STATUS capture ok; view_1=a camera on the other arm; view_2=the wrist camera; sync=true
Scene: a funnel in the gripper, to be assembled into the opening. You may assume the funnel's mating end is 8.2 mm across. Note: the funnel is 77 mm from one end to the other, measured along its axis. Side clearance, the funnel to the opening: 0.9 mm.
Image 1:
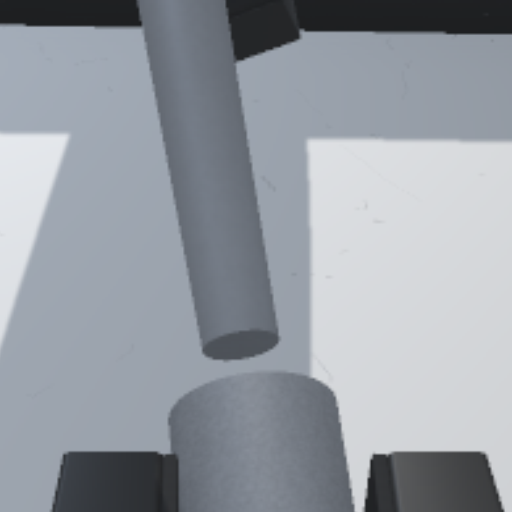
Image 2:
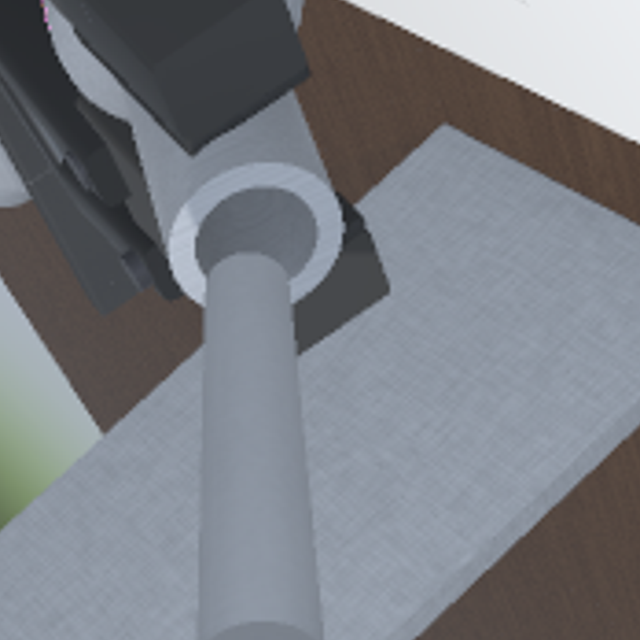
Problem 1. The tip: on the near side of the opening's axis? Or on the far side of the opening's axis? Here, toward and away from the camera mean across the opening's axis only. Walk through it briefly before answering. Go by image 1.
Image 1: tip at (241, 345), opening at (252, 413)
Image 2: tip at (247, 288), opening at (256, 241)
Let g be the gap along the axis, d the offset away from image 1's camera, and s the offset to the right in image 1
s ≈ -0.3 mm
In image 1 it looks 5.8 mm out along the axis: 0.89 g - 0.46 d = 5.8
In image 2 it looks -1.8 mm across the axis (right is positive): 1.0 d - 0.02 s = -1.8
Solving: g = 5.6 mm, d = -1.8 mm
Answer: near side
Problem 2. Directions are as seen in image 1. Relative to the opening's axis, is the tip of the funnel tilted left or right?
right
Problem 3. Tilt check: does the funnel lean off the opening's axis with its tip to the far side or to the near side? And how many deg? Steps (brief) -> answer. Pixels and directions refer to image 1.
Tip at (241, 345)
30 mm back along its center line: (188, 43)
If it were straight, that would be at (206, 75)
The difference has a component of 36.9 px to the near side
At about 7.53 px/mm, that's 36.9 / 7.53 = 4.9 mm
Its tail end leans asin(4.9 / 30) = 9° that way, so its tip points to the far side
Answer: 9° to the far side
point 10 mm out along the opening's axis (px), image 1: (239, 312)
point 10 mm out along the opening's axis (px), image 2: (281, 317)
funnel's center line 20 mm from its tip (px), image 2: (253, 459)
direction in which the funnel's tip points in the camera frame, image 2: [0.01, -0.74, 0.67]
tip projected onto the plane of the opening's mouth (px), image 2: (233, 246)
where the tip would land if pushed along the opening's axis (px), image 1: (248, 404)
